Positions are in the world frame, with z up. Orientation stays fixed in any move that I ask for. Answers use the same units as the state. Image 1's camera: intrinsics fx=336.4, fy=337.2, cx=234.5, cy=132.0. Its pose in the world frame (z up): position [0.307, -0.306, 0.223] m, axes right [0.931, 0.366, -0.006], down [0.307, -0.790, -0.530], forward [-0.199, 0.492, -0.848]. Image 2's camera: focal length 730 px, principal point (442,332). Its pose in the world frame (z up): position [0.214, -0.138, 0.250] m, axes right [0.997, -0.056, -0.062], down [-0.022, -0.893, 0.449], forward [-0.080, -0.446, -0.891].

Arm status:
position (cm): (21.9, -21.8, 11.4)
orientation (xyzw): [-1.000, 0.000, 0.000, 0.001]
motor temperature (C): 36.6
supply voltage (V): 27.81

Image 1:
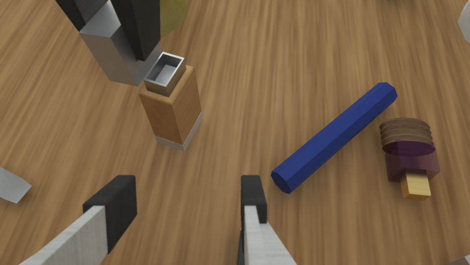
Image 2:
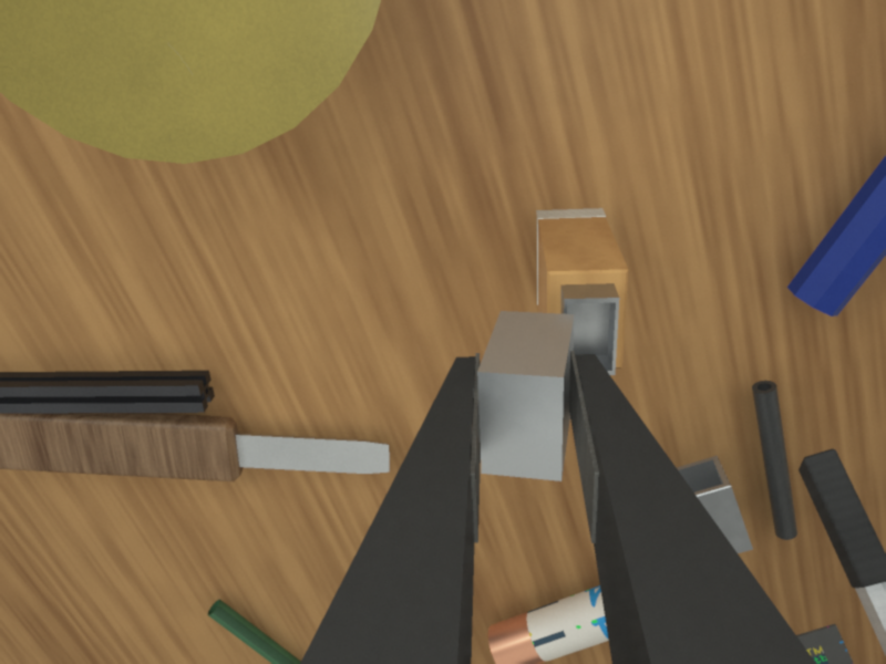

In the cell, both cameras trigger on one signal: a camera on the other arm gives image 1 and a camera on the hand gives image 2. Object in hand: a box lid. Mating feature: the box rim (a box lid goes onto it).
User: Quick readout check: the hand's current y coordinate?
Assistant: -21.8

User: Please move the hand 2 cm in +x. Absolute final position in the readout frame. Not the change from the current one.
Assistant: (23.9, -21.8, 11.4)

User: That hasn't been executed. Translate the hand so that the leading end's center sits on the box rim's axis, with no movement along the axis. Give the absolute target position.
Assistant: (23.1, -21.4, 11.4)

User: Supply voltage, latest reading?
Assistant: 27.81 V
